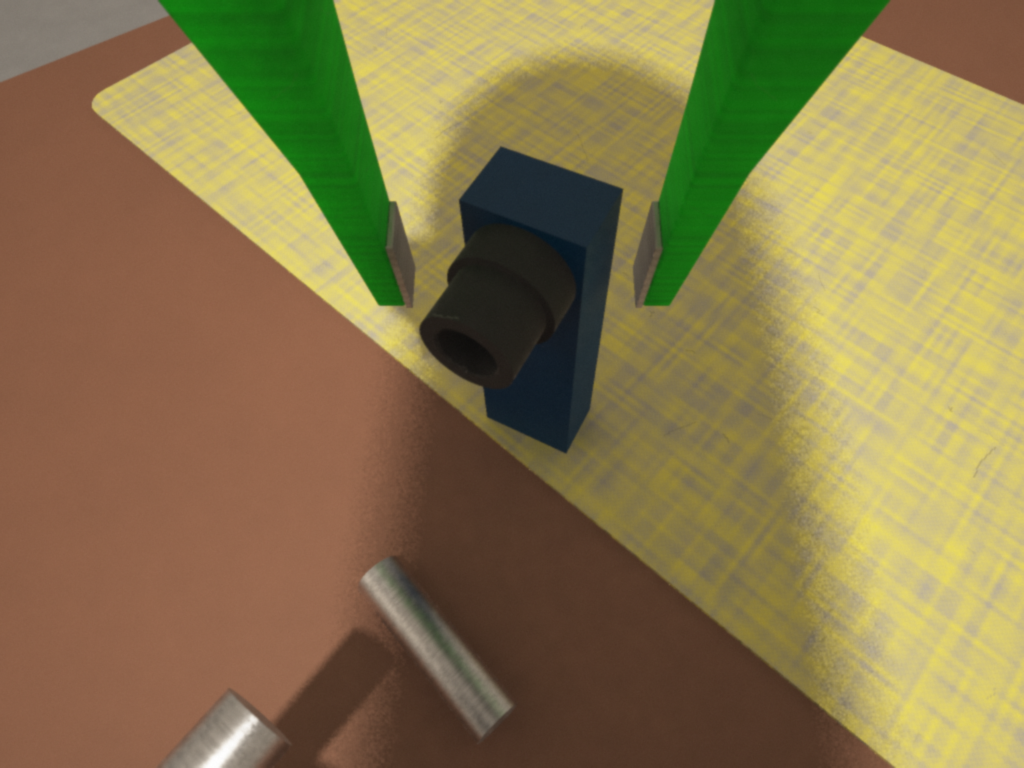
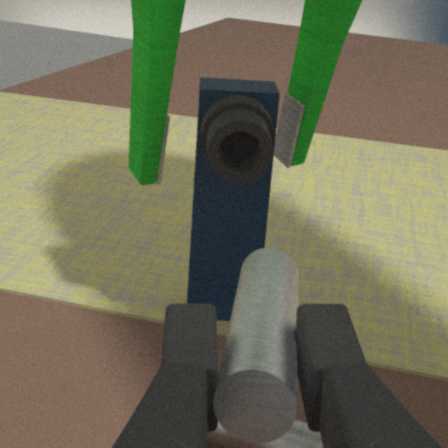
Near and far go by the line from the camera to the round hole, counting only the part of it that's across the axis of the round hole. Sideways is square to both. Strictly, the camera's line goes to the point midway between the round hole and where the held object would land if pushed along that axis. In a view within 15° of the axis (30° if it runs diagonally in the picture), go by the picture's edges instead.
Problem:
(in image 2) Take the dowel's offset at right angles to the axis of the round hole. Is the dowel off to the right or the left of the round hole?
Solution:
It's off to the right.
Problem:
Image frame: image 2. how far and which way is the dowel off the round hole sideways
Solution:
2 mm right
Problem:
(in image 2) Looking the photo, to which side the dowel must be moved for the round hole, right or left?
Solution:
Left
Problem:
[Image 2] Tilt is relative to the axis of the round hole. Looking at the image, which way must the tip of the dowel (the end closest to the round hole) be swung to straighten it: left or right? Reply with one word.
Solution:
left
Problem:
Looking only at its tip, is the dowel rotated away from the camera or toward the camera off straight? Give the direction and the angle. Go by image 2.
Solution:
Away from the camera, 7°
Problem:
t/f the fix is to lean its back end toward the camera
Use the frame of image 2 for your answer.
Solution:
false
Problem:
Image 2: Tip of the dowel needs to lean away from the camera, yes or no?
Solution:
No
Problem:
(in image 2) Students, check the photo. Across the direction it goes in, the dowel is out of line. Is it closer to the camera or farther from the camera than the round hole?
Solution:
Farther
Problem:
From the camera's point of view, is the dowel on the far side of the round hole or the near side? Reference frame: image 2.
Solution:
The far side
